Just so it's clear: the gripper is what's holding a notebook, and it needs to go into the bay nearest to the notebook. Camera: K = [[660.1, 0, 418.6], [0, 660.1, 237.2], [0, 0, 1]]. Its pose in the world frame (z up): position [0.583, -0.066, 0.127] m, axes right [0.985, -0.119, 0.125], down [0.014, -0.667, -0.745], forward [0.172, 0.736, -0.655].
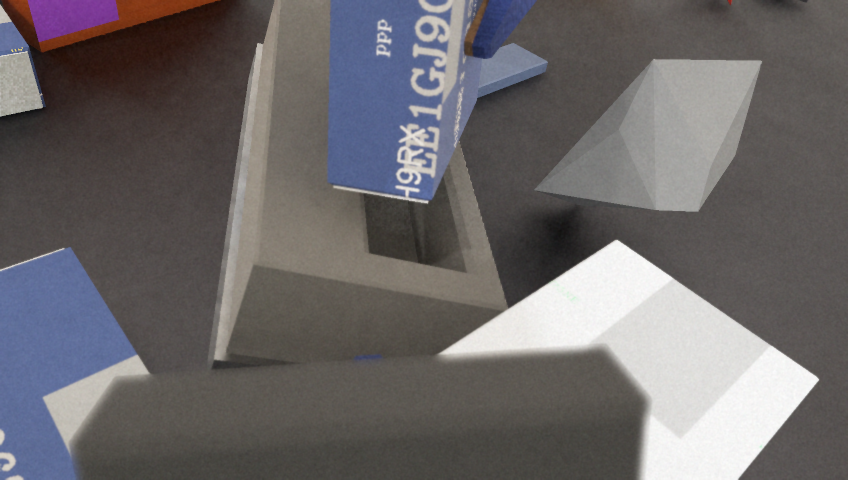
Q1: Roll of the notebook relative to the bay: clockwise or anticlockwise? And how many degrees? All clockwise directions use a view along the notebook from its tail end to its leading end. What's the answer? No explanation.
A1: 21° clockwise
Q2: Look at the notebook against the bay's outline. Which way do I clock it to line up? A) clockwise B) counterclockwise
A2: B
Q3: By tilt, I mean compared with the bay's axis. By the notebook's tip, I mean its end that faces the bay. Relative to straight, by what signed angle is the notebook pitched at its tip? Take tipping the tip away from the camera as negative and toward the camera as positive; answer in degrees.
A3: +7°
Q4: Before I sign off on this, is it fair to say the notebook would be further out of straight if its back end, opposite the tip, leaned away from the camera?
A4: Yes
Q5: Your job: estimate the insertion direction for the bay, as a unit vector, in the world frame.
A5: [-0.25, 0.00, -0.97]
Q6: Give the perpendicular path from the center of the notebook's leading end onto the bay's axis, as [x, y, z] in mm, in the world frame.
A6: [0.1, -0.1, 0.0]
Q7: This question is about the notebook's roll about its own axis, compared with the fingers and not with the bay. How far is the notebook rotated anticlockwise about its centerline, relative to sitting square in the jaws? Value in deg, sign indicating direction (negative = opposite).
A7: 12
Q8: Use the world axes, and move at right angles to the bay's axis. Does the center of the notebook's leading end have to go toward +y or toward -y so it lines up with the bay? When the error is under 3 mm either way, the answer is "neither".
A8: neither
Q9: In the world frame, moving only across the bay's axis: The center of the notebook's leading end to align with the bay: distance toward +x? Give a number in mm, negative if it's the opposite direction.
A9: 0.1
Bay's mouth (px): [405, 161]
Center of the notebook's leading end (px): [414, 139]
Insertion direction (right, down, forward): [-0.37, 0.72, 0.59]
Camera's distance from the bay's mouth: 16.8 cm
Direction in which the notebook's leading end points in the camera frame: [-0.08, 0.87, 0.48]
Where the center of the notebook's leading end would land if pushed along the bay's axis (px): [404, 161]
